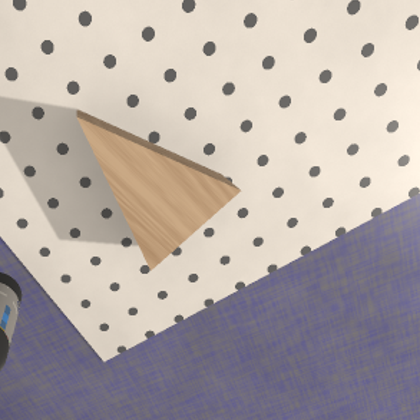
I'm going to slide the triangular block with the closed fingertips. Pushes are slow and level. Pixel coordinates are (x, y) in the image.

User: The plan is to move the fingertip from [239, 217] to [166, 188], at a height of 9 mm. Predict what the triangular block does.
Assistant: It slides along with almost no turn.
